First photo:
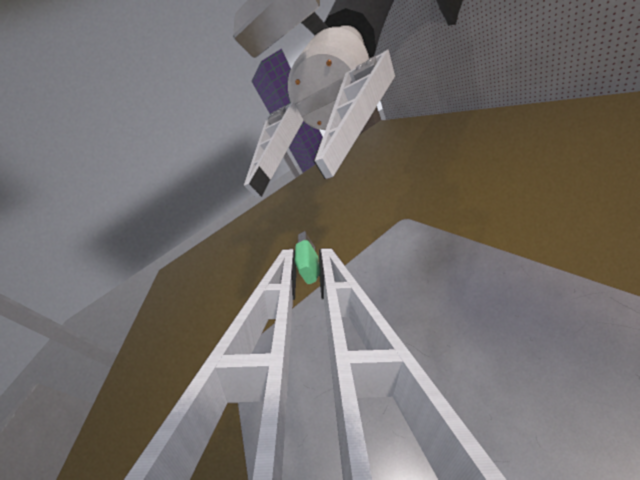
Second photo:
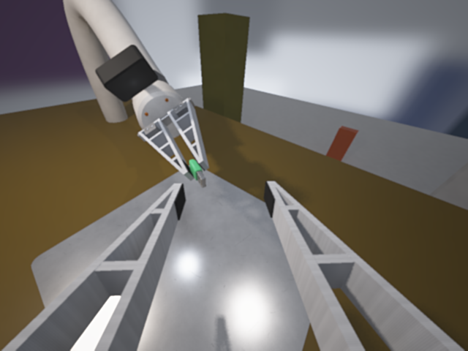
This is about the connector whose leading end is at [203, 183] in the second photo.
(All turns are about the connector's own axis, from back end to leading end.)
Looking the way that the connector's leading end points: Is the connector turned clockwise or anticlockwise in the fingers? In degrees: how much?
anticlockwise, 28°
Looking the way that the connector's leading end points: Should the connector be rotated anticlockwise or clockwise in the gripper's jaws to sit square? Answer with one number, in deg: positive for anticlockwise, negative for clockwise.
-28
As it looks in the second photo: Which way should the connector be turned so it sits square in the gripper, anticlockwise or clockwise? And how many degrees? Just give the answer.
anticlockwise, 28°
